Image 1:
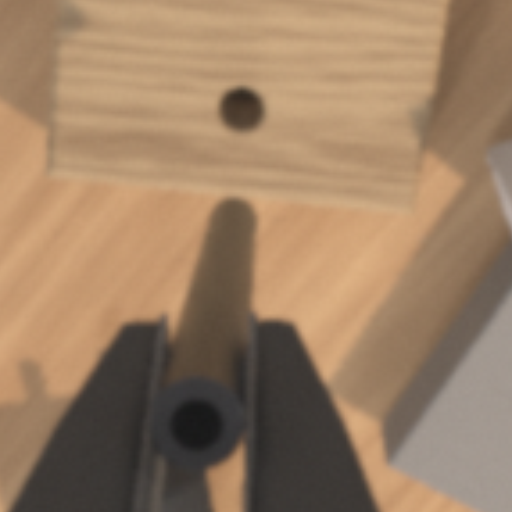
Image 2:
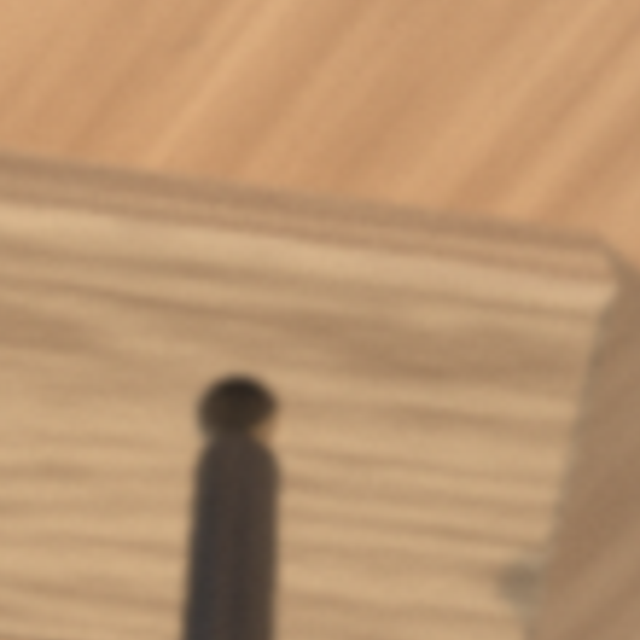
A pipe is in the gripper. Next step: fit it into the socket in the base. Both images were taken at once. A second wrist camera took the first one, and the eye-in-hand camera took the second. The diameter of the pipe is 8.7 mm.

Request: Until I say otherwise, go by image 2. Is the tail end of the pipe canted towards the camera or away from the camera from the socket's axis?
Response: Away
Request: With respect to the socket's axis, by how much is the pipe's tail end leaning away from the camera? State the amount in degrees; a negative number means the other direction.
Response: +13
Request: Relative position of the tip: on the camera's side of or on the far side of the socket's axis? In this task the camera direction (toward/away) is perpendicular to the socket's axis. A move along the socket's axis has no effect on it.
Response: Camera's side
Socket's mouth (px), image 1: [241, 109]
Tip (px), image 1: [233, 220]
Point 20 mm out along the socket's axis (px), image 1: [238, 139]
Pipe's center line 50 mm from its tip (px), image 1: [224, 273]
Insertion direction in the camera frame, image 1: [-0.02, -0.32, 0.95]
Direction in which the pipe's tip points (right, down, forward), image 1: [-0.03, -0.10, 0.99]
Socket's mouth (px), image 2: [238, 419]
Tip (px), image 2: [236, 472]
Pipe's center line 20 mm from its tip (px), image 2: [230, 597]
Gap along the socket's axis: 40.8 mm
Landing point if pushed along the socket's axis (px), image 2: [244, 344]
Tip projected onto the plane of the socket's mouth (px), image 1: [239, 148]
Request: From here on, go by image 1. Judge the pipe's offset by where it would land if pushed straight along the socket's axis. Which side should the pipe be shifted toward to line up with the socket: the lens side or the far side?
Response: the lens side
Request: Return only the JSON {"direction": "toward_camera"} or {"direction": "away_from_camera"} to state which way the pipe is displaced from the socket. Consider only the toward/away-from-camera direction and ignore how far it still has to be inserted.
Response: {"direction": "away_from_camera"}
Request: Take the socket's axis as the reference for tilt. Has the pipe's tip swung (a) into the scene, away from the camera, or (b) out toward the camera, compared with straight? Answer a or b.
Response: a
